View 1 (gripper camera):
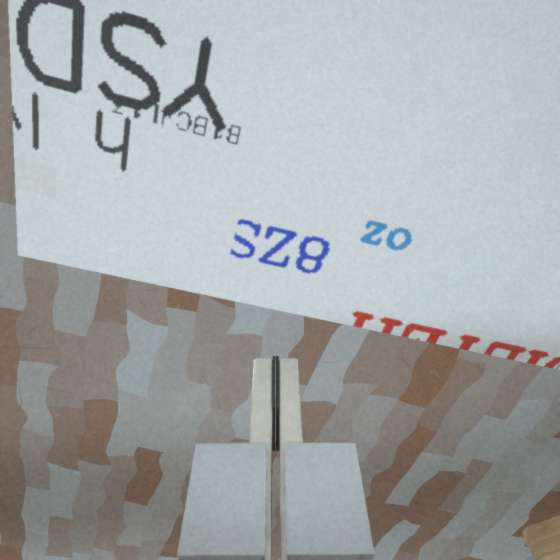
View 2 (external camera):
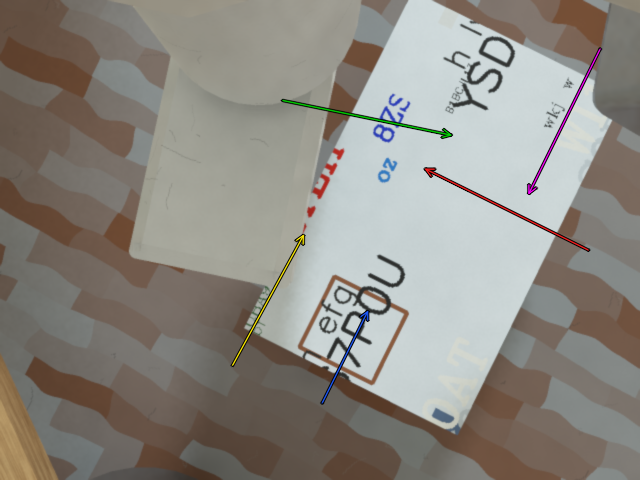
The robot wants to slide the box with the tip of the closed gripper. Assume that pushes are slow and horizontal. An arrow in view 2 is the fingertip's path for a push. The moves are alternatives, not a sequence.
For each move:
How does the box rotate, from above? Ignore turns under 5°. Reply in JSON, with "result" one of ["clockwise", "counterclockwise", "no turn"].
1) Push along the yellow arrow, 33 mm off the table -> {"result": "clockwise"}
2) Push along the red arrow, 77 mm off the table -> {"result": "counterclockwise"}
